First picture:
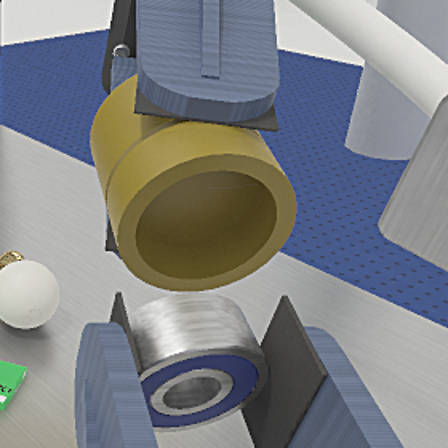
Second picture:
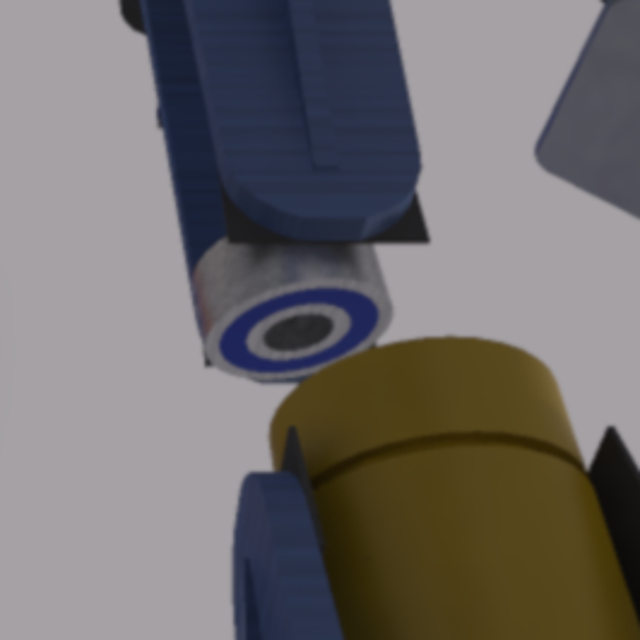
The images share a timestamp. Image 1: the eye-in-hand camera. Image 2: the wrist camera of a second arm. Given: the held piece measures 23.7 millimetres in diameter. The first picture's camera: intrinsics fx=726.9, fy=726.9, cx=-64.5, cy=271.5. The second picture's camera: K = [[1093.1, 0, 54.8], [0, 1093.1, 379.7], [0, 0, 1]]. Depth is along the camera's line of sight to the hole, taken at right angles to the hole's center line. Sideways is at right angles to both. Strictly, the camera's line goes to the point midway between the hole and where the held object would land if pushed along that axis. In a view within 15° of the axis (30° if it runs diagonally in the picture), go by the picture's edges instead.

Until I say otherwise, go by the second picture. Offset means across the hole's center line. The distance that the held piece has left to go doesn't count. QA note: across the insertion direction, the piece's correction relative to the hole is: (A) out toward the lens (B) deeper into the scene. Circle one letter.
A

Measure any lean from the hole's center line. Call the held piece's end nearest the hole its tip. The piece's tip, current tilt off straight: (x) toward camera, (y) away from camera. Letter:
y

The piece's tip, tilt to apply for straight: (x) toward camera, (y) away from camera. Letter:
x

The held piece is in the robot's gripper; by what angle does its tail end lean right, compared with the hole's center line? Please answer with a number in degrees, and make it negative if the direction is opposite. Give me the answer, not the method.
-4

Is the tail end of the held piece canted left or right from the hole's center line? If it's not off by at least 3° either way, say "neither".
left
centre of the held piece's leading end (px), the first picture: [170, 340]
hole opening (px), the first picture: [205, 228]
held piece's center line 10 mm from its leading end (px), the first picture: [191, 392]
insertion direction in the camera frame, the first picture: [0.01, -0.66, 0.75]
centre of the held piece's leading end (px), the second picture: [298, 333]
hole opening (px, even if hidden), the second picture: [410, 423]
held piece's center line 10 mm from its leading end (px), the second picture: [281, 268]
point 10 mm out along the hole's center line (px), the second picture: [393, 350]
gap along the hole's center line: 19.6 mm
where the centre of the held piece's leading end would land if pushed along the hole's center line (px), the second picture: [320, 465]
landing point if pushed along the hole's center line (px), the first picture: [146, 262]
